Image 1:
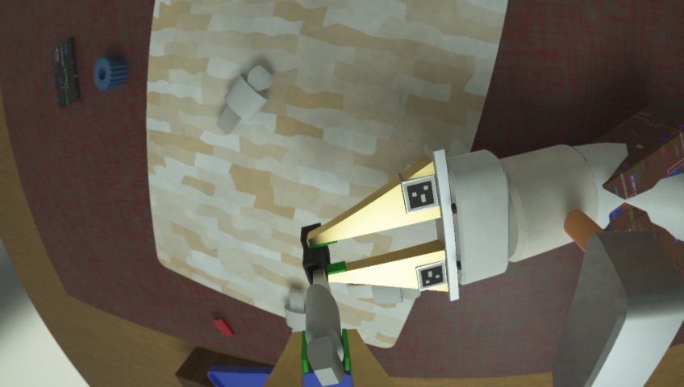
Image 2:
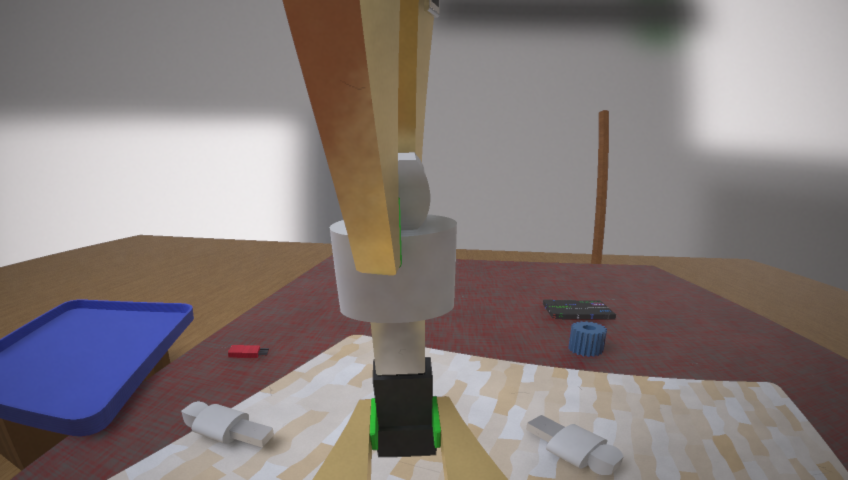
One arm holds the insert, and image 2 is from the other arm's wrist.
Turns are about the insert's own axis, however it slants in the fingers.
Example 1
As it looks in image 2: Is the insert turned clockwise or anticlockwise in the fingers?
Anticlockwise

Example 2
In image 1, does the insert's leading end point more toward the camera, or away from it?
Away

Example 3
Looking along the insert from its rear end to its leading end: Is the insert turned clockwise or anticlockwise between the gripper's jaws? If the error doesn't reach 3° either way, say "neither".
Anticlockwise

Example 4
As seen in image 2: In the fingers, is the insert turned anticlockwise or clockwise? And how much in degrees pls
14° anticlockwise
